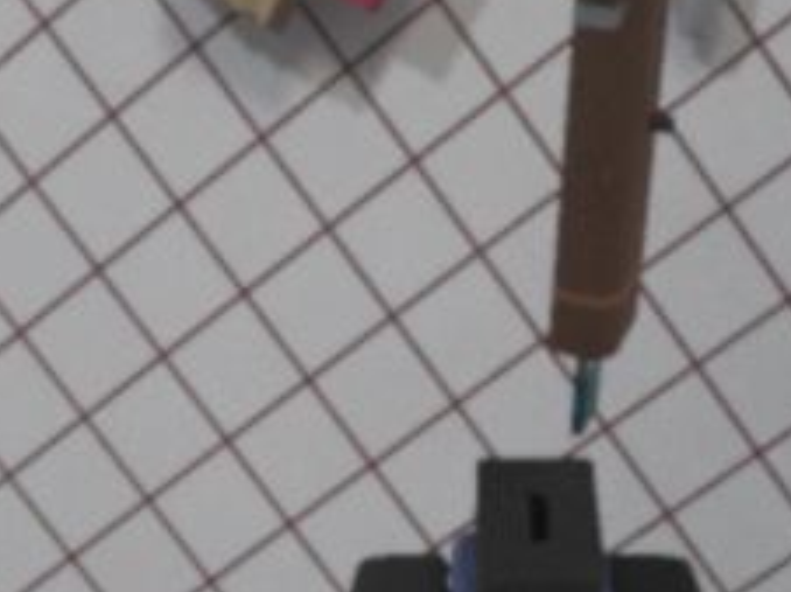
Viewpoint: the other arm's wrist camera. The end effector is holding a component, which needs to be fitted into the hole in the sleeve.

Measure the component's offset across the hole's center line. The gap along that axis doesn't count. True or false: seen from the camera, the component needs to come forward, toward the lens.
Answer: True

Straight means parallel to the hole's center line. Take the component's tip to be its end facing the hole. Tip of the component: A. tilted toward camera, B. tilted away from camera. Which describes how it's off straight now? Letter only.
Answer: A

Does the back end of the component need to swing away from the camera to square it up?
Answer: No

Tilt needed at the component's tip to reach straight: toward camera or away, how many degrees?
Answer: Away, 6°

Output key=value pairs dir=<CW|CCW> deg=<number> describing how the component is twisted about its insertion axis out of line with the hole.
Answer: dir=CW deg=22

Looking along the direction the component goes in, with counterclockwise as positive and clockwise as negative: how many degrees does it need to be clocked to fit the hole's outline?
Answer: 22°

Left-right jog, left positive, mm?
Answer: 2.2 mm
